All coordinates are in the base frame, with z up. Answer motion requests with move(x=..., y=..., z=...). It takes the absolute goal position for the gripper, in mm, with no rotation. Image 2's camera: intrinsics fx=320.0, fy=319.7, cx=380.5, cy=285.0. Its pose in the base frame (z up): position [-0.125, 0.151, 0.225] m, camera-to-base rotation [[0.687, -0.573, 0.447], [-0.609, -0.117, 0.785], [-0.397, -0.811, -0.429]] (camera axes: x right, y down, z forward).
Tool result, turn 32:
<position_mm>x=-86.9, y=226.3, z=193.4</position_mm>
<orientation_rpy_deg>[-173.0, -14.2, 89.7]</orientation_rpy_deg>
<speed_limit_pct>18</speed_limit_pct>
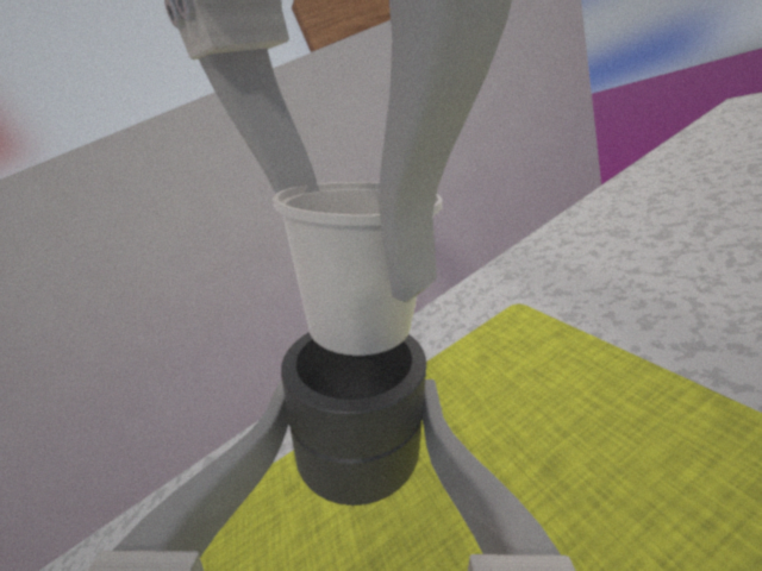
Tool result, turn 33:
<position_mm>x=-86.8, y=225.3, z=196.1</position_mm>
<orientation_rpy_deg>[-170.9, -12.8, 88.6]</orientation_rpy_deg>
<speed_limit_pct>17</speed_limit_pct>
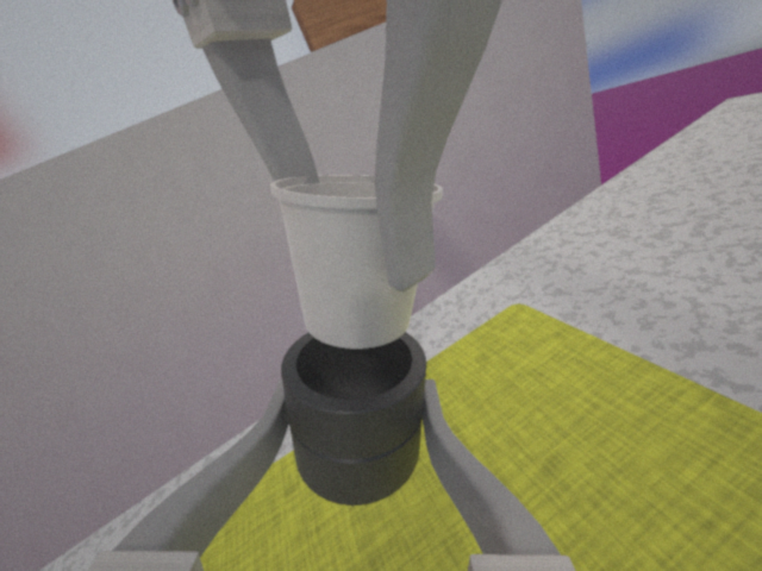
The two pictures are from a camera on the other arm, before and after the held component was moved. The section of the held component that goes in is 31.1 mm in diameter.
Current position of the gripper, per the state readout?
x=-86.8, y=225.3, z=196.1
